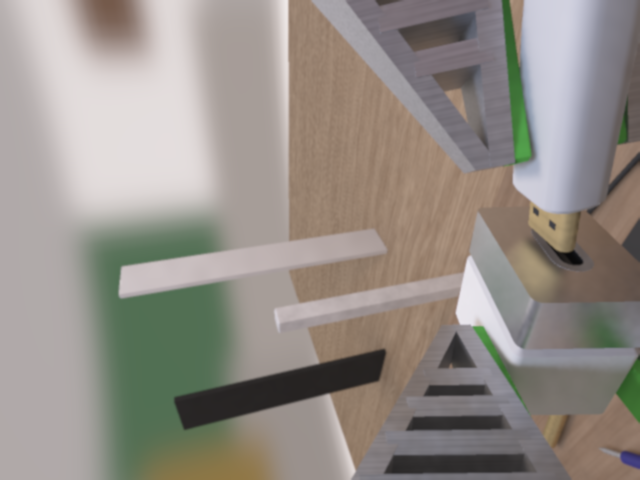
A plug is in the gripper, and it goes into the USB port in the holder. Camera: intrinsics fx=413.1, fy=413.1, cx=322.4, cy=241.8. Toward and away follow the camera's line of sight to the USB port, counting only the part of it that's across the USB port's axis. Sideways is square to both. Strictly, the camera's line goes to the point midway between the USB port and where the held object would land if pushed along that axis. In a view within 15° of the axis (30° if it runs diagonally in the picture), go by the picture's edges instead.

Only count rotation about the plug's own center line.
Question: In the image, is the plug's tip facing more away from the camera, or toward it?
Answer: Away

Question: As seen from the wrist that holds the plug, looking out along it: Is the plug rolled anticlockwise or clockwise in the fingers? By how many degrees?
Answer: 9 deg anticlockwise

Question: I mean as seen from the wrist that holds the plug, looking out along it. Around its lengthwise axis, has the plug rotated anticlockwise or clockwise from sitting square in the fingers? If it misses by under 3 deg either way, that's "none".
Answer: Anticlockwise
